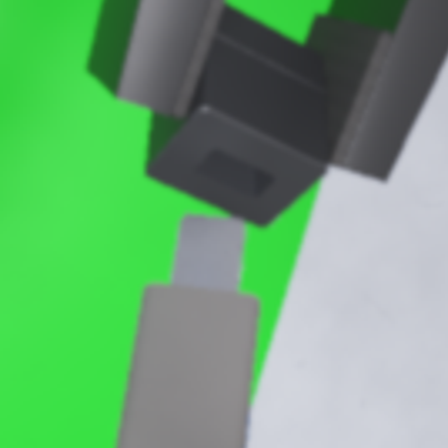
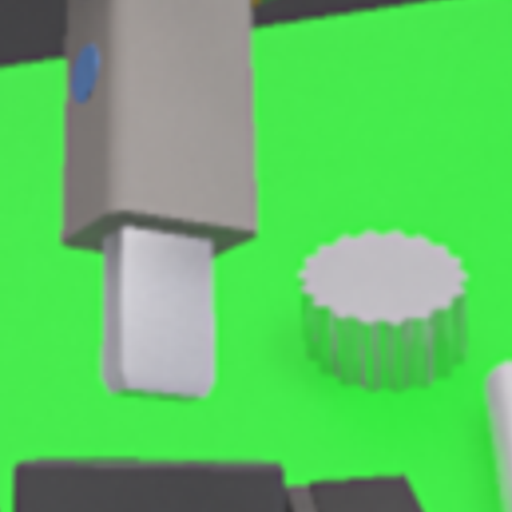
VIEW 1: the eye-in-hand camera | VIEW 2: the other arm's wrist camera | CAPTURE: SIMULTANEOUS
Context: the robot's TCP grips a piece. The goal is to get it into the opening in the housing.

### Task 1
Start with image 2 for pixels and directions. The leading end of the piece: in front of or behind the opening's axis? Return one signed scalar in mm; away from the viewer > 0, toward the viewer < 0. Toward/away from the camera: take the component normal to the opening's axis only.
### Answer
5
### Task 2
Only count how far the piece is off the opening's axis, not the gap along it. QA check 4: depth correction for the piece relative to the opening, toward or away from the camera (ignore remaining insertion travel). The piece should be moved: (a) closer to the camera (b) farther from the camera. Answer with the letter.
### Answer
a
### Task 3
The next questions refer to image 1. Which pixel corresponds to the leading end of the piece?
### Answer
(213, 222)
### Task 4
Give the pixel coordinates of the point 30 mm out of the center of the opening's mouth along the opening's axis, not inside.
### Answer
(229, 362)
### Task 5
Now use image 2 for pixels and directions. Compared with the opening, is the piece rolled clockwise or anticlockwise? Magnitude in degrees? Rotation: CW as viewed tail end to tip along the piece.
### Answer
31 degrees anticlockwise
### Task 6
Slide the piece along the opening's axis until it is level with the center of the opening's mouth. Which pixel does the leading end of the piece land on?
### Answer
(158, 458)
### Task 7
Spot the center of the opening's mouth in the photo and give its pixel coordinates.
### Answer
(154, 460)
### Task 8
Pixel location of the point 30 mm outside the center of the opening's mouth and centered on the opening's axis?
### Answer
(152, 100)
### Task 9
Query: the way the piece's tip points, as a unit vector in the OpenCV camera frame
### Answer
[-0.03, 0.90, -0.43]
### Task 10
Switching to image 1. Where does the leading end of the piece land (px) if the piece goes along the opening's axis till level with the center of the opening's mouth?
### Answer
(215, 194)
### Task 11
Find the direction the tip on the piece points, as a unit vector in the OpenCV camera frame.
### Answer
[0.14, -0.86, 0.50]
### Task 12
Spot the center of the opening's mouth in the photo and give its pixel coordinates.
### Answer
(235, 174)
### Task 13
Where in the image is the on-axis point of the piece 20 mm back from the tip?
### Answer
(195, 355)
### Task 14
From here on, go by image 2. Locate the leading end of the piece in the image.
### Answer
(158, 395)
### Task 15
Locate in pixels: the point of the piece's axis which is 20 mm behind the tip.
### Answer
(157, 174)
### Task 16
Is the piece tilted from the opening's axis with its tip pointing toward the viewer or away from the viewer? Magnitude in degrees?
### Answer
9 degrees toward
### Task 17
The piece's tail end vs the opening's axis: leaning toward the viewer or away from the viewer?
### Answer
Away
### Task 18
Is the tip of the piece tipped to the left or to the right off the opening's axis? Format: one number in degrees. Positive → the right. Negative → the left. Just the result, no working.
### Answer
0
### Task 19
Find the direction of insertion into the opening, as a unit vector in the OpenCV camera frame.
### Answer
[-0.01, 0.96, -0.29]
